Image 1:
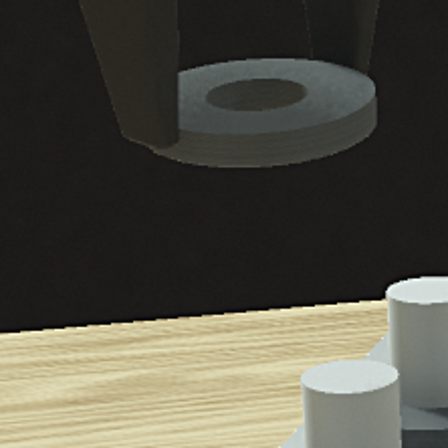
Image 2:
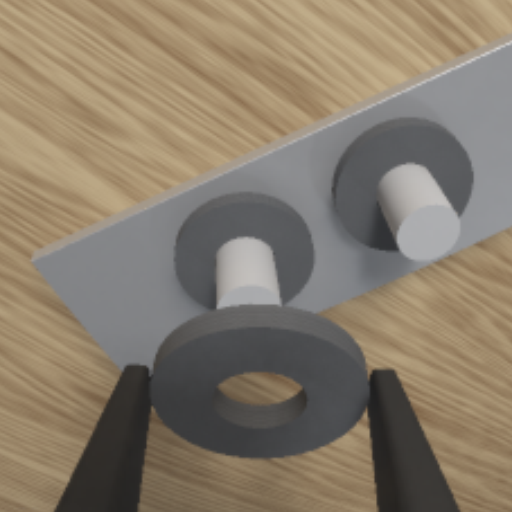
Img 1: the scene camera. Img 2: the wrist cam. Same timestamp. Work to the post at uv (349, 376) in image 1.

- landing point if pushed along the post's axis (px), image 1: [273, 356]
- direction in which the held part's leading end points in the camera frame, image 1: [0.04, 0.89, 0.45]
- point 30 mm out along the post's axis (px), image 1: [341, 222]
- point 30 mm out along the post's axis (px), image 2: [256, 388]
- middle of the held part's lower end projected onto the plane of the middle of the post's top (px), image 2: [247, 253]
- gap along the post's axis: 45.5 mm
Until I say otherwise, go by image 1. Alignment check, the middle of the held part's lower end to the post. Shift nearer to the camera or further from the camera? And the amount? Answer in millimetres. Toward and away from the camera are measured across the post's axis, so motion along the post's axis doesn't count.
14.0 mm nearer
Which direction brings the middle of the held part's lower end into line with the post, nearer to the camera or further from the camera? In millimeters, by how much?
14.0 mm nearer
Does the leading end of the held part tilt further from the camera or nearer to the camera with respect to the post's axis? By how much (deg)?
7° further
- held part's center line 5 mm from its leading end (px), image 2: [259, 396]
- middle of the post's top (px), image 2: [249, 310]
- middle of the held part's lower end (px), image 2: [259, 378]
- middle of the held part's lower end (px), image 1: [259, 126]
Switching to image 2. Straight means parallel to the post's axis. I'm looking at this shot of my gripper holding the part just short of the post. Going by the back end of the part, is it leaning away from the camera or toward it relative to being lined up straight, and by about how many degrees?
Away from the camera, 4°
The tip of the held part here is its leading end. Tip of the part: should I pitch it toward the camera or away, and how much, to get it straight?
Away, 4°
